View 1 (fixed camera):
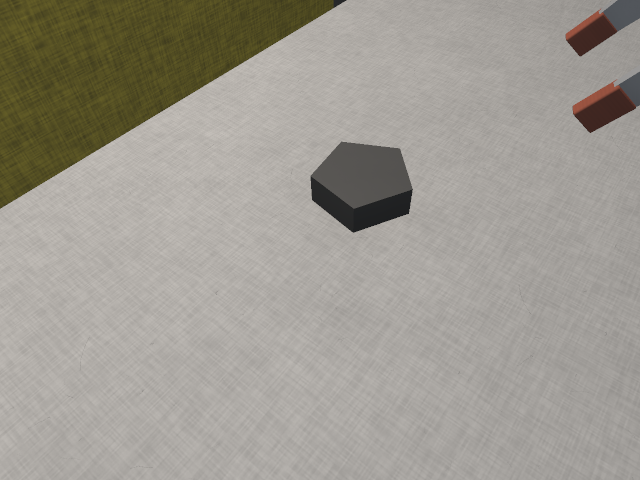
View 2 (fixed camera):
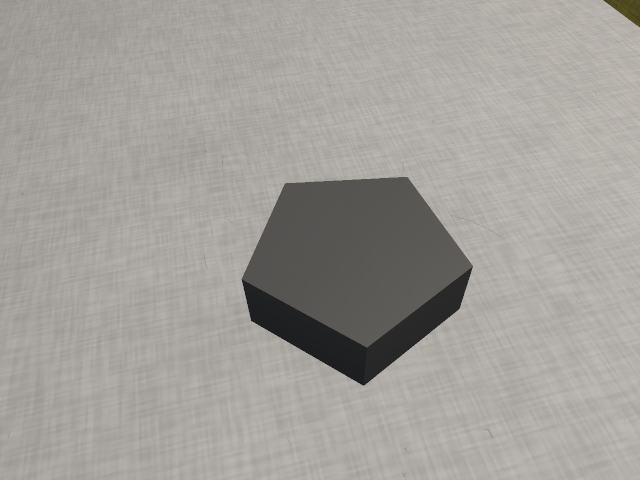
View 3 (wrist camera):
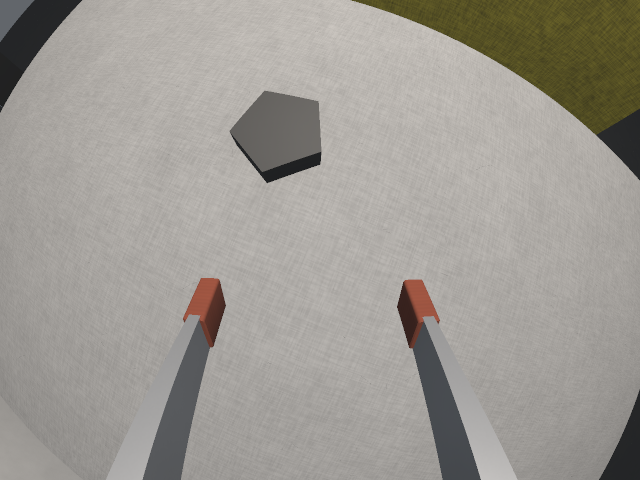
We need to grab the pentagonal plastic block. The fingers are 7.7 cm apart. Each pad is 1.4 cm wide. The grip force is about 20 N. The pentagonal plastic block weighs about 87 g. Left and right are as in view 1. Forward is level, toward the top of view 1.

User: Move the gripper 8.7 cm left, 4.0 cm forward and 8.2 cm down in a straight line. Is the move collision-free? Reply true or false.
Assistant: false
